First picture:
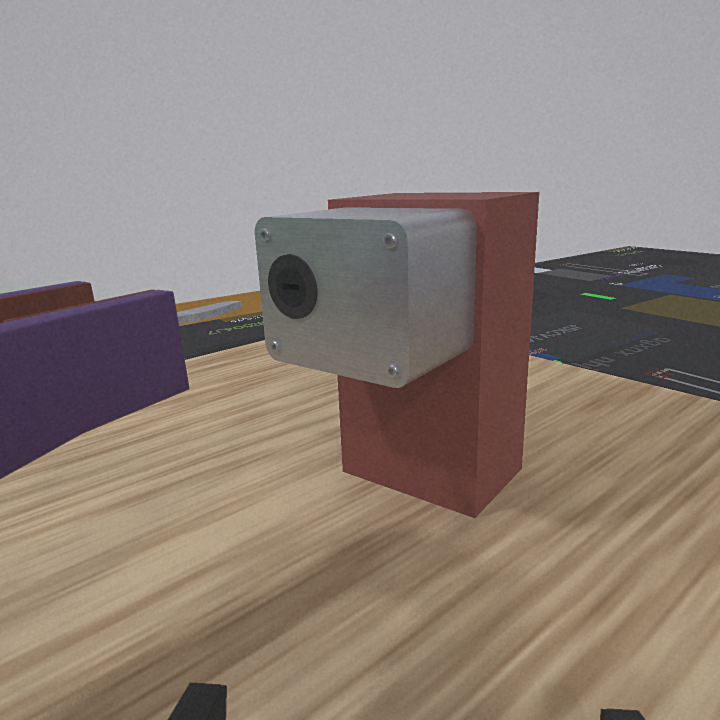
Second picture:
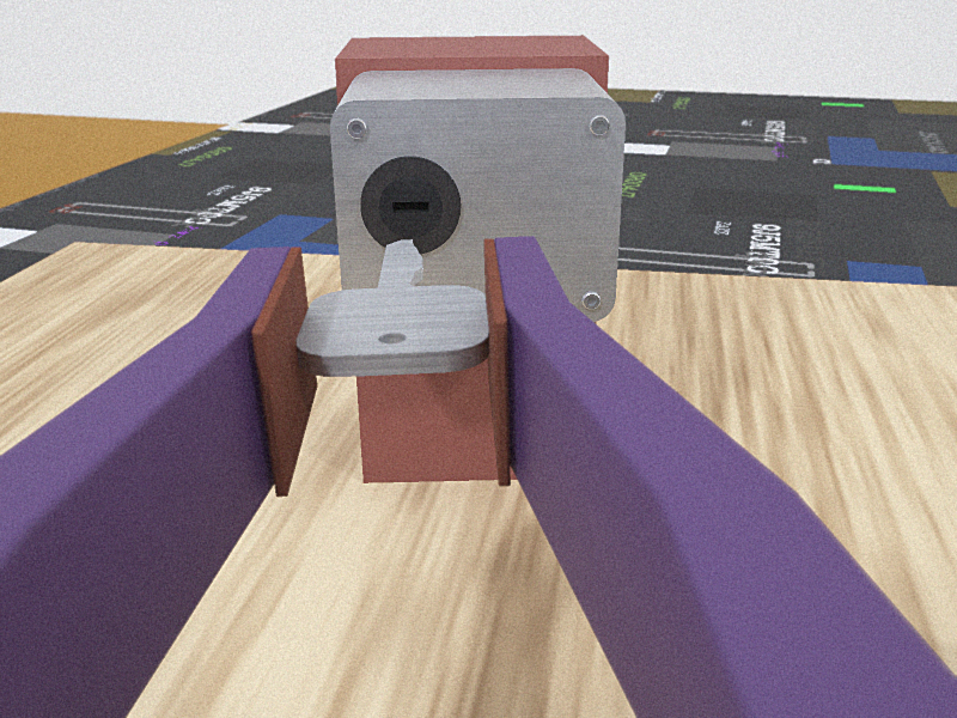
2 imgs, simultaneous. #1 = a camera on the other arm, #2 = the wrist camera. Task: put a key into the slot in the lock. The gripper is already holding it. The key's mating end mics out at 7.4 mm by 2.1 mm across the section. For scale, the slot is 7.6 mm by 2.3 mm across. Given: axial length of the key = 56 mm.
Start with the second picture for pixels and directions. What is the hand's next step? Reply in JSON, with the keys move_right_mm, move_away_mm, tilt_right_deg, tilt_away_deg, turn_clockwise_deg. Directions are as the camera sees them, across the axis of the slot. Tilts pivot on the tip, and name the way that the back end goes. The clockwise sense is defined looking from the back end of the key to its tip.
{"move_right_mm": -0.2, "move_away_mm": -1.1, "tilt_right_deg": 0, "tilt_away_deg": 1, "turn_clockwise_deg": 2}
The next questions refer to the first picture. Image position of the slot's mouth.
(290, 287)
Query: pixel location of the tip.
(239, 304)
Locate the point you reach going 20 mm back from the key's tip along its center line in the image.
(182, 318)
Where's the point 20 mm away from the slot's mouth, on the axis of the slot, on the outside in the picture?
(244, 299)
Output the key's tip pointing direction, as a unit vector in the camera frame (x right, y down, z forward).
[0.60, -0.27, 0.75]
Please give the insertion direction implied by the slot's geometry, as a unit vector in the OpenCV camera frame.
[0.60, -0.29, 0.75]
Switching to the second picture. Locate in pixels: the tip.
(407, 245)
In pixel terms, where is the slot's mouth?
(410, 207)
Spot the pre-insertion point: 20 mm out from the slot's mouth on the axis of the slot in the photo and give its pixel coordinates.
(407, 235)
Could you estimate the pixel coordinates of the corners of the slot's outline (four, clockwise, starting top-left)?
(392, 202), (428, 201), (428, 212), (392, 213)
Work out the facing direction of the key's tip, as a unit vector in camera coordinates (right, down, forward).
[-0.03, -0.40, 0.92]
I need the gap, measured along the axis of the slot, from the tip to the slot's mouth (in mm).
22.2 mm
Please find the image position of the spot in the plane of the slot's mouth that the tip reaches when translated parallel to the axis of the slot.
(411, 212)
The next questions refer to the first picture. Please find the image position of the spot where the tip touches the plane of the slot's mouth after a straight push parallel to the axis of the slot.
(291, 290)
